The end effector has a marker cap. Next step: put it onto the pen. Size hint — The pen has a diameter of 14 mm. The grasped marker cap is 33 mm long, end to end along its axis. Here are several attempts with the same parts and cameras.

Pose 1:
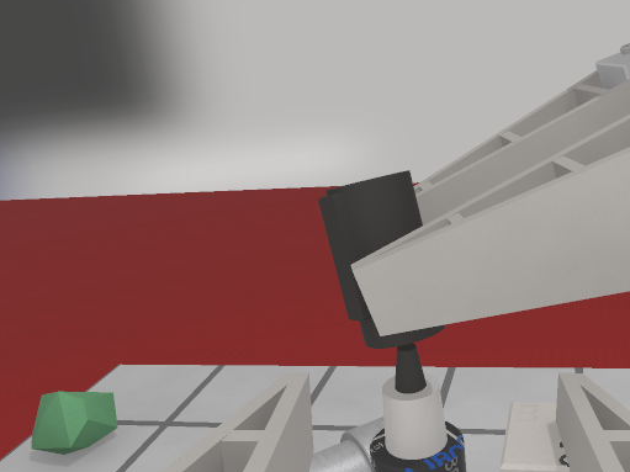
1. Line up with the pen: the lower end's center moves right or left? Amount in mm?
Left, 0.2 mm

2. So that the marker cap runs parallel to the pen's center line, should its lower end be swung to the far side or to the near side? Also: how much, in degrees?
Far side, 11°

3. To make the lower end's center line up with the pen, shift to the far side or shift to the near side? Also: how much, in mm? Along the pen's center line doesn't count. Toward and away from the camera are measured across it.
Far side, 2.3 mm
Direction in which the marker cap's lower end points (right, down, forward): [0.23, 0.97, 0.12]

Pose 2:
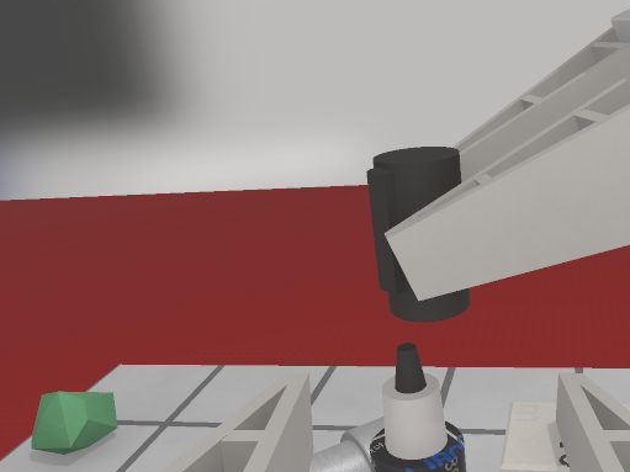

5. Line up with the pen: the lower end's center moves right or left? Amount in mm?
Left, 5.9 mm

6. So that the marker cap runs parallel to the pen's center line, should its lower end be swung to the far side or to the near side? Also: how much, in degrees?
0°

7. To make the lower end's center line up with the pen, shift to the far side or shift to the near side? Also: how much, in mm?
Near side, 3.5 mm
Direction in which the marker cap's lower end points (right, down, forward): [0.08, 0.95, 0.30]

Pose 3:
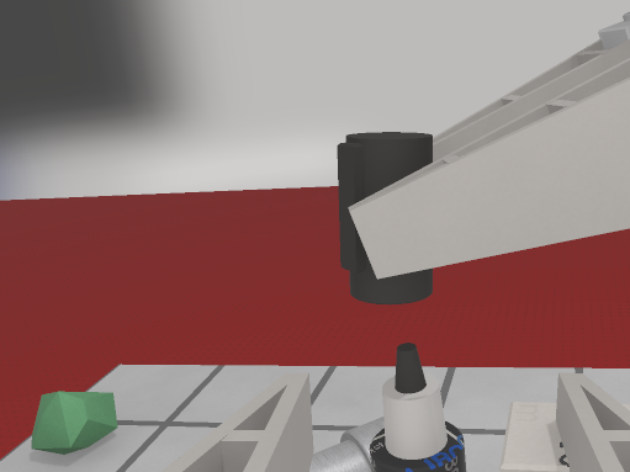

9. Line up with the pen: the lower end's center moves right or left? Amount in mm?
Right, 2.0 mm

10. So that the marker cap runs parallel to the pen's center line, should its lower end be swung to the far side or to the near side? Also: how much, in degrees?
Far side, 4°

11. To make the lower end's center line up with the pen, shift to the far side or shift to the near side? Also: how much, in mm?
Near side, 2.6 mm
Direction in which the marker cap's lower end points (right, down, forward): [0.00, 0.97, 0.22]

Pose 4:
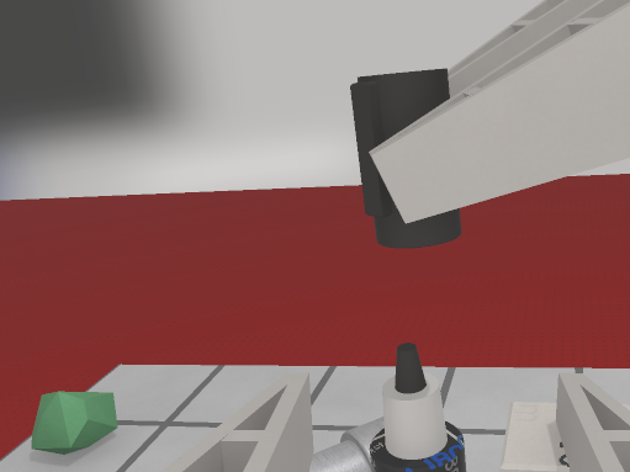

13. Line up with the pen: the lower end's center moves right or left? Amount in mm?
Left, 5.0 mm

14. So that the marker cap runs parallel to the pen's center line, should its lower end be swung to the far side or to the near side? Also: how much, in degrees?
Far side, 4°

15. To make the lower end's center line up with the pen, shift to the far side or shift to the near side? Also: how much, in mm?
Near side, 0.5 mm
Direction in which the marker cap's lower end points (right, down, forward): [0.09, 0.97, 0.24]

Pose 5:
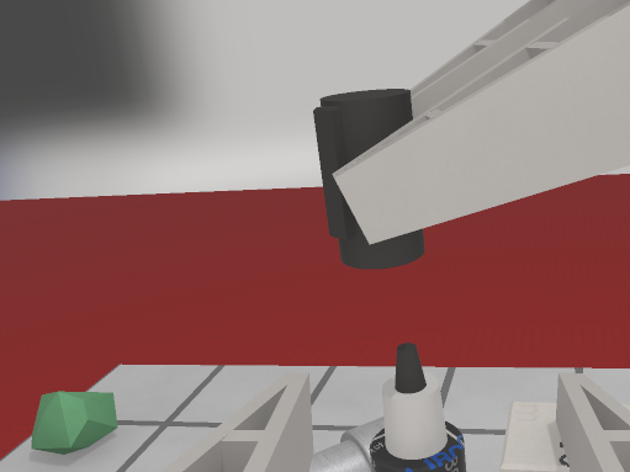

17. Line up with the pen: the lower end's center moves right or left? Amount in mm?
Right, 2.9 mm

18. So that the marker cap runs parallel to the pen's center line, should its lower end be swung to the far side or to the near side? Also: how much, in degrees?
0°

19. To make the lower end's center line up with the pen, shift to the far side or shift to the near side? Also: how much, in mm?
Near side, 2.1 mm
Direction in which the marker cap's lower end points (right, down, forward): [0.08, 0.95, 0.30]

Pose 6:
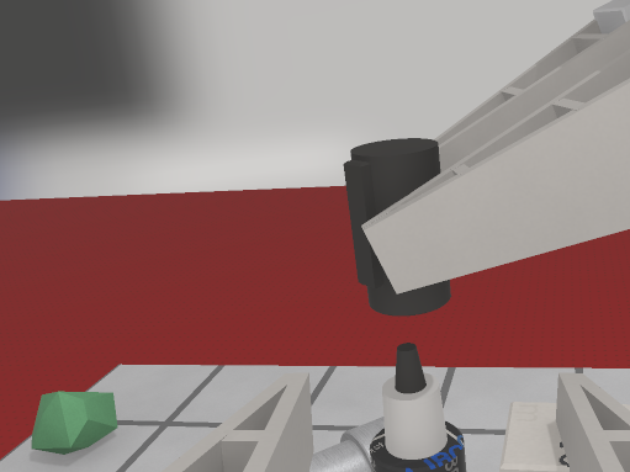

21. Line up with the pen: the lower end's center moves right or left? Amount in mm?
Left, 1.8 mm

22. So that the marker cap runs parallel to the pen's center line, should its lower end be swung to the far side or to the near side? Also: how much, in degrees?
Near side, 1°

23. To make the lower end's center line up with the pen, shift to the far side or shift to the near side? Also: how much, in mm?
Near side, 2.6 mm
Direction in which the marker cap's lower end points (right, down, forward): [0.08, 0.95, 0.31]

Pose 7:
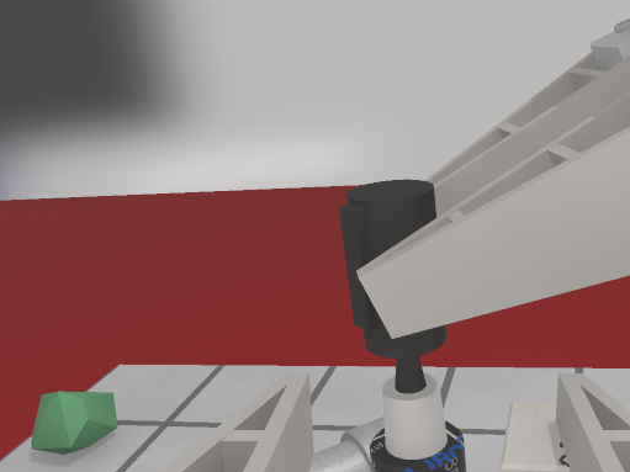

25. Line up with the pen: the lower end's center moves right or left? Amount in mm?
0.0 mm

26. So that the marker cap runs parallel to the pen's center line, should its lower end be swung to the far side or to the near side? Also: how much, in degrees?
0°

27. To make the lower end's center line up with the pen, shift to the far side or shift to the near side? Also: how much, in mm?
0.0 mm
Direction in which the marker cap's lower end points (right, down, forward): [0.08, 0.95, 0.30]

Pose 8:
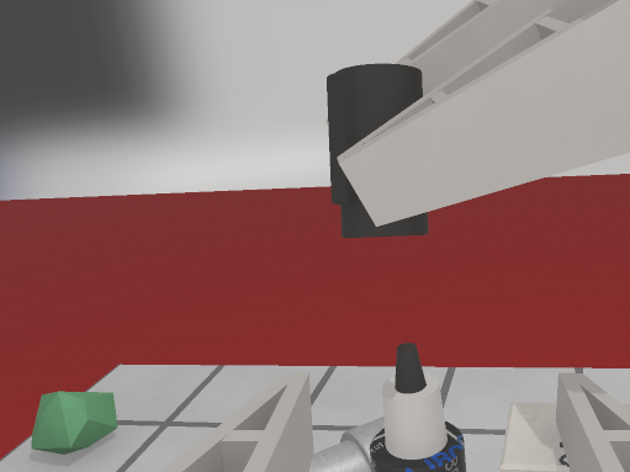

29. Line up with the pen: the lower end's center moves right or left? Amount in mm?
Right, 2.0 mm

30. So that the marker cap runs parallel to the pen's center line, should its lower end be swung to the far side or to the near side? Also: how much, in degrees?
Far side, 17°

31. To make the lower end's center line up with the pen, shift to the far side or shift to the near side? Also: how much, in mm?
Far side, 0.1 mm
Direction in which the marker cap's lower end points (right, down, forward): [0.04, 1.00, 0.01]
